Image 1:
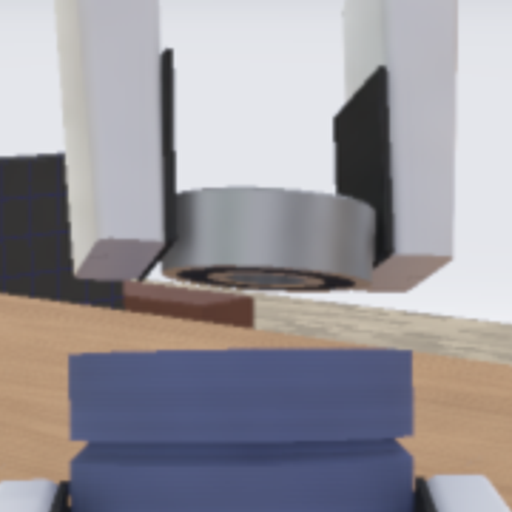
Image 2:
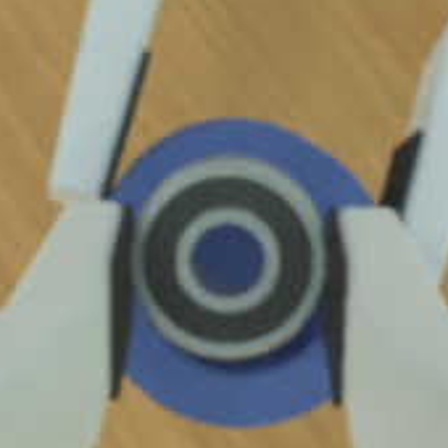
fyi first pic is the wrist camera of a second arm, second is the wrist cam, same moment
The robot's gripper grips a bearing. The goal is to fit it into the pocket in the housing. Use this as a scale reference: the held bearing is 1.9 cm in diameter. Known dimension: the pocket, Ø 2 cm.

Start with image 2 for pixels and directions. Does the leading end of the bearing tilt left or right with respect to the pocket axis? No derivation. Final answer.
Right
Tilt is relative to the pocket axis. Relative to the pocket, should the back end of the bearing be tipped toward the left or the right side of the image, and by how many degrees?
Toward the right side, 5 degrees
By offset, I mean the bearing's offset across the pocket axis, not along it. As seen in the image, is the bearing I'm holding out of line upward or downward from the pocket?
upward
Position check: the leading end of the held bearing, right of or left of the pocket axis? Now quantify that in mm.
Left, 1 mm
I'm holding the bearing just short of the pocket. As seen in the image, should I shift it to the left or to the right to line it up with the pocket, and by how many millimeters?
To the right, 1 mm
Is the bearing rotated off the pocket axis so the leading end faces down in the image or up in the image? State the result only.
Up
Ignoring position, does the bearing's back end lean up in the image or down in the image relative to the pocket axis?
Down
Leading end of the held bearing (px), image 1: (266, 279)
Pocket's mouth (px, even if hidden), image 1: (240, 353)
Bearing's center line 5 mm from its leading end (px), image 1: (269, 224)
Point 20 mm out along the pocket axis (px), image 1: (237, 133)
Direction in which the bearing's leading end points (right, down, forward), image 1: [-0.06, 1.00, -0.03]
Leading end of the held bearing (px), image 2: (230, 249)
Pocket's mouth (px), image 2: (241, 278)
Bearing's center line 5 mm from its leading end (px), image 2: (228, 257)
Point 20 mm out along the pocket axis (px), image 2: (251, 309)
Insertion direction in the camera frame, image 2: [0.00, -0.07, 1.00]
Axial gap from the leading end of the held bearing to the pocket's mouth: 6 mm
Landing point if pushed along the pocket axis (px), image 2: (227, 242)
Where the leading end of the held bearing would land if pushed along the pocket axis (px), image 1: (266, 352)
